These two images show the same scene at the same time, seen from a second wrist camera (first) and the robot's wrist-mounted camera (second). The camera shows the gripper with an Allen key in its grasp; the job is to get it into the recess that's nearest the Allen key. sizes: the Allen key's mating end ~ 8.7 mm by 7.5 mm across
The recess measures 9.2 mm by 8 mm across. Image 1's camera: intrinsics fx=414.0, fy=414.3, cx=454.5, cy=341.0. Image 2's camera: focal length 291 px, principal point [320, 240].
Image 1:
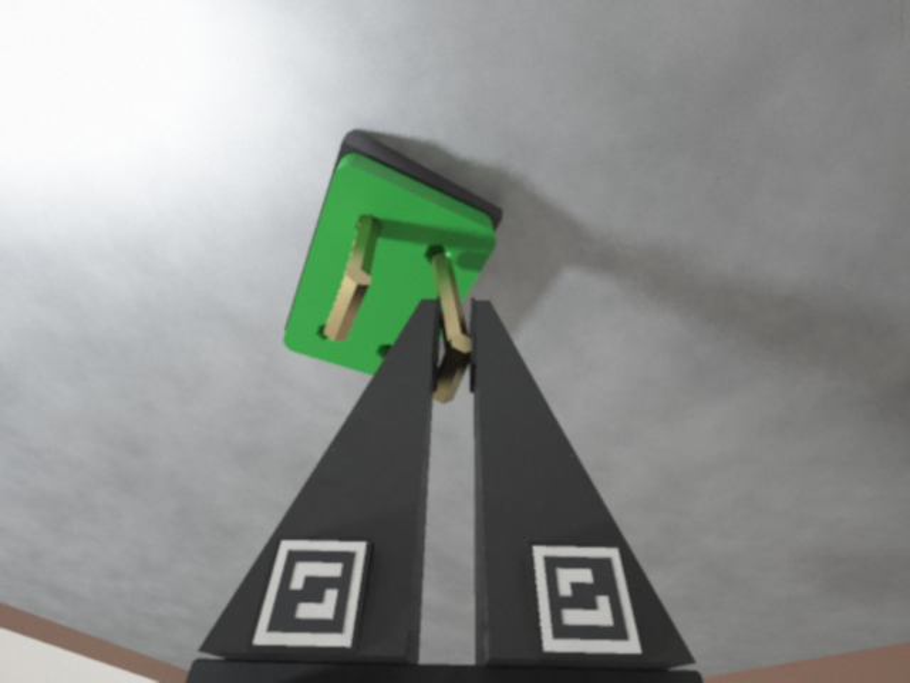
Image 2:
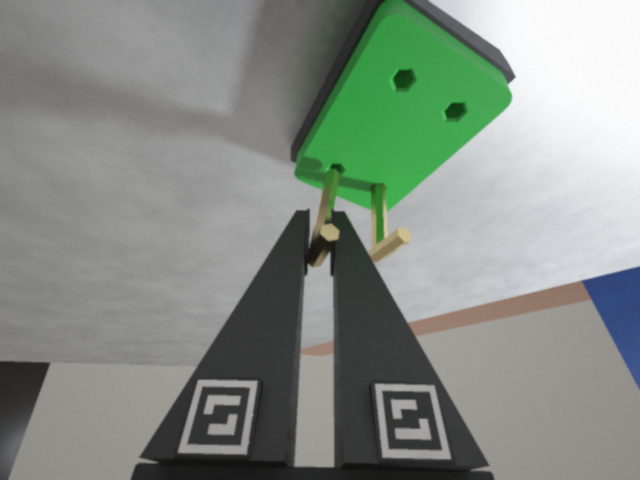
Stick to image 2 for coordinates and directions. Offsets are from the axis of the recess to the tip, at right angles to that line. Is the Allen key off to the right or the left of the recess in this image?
The left
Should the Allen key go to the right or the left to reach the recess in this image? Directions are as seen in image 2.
The right
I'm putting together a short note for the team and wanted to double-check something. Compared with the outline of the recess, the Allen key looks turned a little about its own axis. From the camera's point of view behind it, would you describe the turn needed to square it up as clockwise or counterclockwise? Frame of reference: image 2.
Clockwise
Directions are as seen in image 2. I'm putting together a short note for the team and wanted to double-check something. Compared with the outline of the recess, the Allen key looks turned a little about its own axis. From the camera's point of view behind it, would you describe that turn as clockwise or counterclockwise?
Counterclockwise
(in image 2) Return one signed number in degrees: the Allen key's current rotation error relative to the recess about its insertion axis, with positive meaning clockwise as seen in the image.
-10
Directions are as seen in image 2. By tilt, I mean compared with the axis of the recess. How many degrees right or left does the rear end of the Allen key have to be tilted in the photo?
4° right.
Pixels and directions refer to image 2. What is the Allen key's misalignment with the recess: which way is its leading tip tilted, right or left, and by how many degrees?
Right, 4 degrees
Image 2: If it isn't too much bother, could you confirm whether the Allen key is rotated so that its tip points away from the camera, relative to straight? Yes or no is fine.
Yes
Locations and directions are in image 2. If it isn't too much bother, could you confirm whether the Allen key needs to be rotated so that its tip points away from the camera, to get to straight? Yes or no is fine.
No
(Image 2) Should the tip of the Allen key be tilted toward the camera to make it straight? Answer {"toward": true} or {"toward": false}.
{"toward": true}
